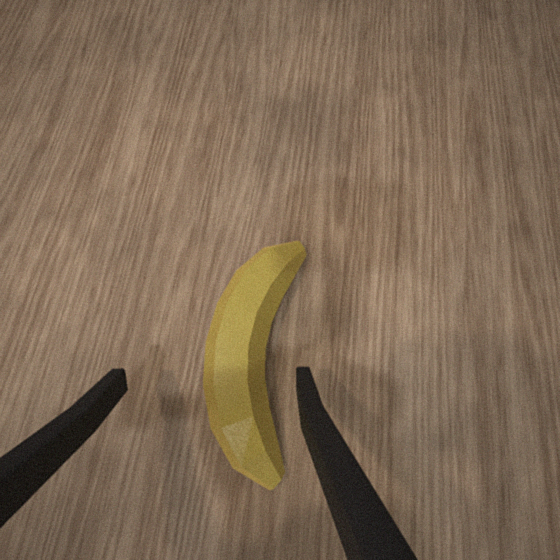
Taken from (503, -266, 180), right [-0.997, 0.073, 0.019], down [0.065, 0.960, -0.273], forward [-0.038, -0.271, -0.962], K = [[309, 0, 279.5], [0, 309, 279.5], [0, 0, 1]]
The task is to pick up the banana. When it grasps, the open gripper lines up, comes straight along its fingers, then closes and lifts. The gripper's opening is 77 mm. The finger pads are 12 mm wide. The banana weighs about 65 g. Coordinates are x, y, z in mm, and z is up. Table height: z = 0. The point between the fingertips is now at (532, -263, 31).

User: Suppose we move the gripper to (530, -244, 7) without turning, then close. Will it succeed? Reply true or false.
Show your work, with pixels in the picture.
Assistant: Open fingertips: (149, 416) and (299, 414)
Their height above the table: 7 mm
Way in: clear.
The fingers overlap it by 22 mm from their tips.
Width at the pads: 31 mm
Once gripped, the pads press on it head-on.
Weight: about 65 g
Center of mass: (248, 346)
The pads can hold that.
Answer: true

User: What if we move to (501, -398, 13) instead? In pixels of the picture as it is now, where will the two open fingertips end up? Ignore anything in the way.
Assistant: (203, 151) and (324, 152)

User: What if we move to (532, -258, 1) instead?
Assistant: (151, 388) and (292, 386)

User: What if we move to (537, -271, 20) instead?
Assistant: (128, 362) and (283, 360)
